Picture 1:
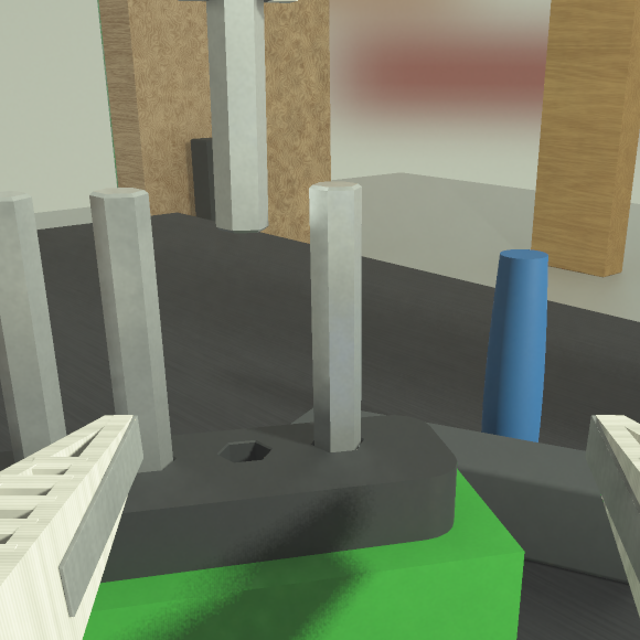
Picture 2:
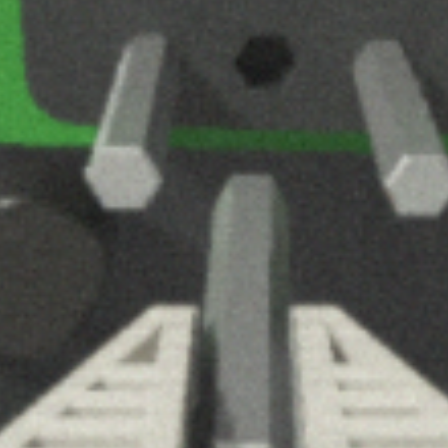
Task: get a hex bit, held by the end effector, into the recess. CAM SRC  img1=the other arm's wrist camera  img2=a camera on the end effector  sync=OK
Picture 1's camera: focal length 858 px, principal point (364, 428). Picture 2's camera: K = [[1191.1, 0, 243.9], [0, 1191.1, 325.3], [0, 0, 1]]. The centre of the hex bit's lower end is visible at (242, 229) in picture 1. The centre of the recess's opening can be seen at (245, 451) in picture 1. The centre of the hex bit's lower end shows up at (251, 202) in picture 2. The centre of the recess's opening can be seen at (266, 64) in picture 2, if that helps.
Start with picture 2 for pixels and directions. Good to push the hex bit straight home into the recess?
No. Move the hex bit 2.7 mm to the right and 5.7 mm toward the viewer. Then guide it straight in.
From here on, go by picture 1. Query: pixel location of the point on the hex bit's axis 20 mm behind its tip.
(238, 107)
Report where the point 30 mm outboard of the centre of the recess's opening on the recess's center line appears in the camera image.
(236, 292)
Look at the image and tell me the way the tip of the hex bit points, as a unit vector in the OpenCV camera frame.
[-0.02, 0.92, 0.39]
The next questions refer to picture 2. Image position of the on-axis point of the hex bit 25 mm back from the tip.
(248, 296)
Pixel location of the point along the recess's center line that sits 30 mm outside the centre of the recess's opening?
(270, 132)
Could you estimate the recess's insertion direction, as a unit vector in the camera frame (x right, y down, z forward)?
[0.00, -0.49, 0.87]
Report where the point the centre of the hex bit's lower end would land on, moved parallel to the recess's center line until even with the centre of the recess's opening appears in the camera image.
(250, 101)
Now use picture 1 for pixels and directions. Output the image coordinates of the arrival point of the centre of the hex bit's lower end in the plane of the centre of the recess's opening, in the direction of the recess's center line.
(253, 437)
